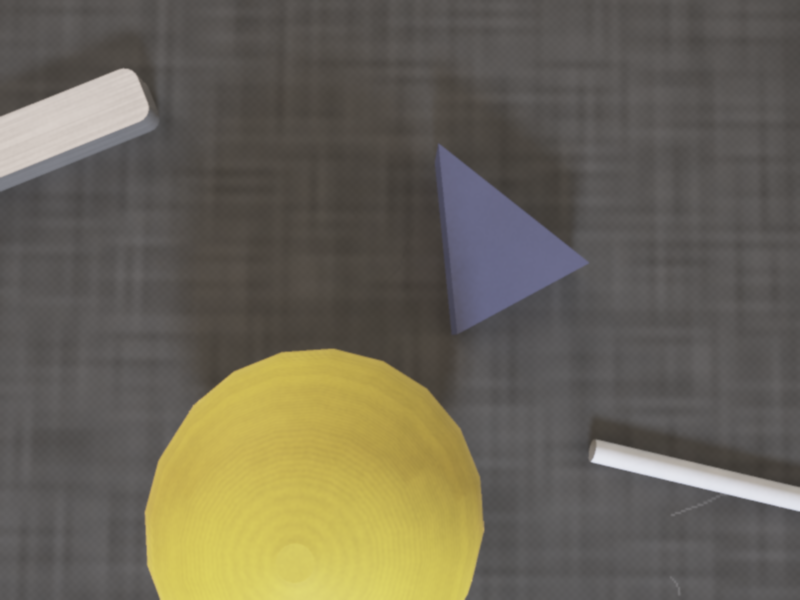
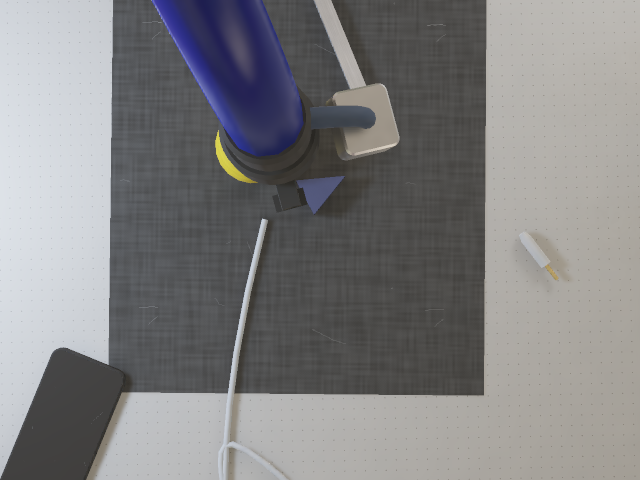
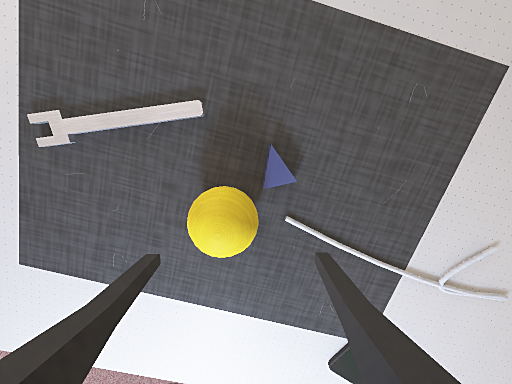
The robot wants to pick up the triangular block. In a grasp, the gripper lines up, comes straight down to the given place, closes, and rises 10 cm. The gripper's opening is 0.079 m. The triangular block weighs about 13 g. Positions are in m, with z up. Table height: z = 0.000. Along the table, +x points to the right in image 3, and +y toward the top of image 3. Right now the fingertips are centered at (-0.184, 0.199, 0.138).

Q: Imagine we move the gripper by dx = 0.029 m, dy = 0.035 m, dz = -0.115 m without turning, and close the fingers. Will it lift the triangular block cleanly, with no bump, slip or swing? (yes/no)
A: no

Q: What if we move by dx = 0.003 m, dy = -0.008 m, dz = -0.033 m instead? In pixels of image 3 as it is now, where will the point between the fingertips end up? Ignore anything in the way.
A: (246, 241)

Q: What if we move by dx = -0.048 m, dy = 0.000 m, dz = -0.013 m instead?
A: (156, 244)

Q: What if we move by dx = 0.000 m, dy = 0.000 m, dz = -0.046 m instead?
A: (243, 222)

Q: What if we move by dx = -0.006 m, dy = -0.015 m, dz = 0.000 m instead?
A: (227, 282)
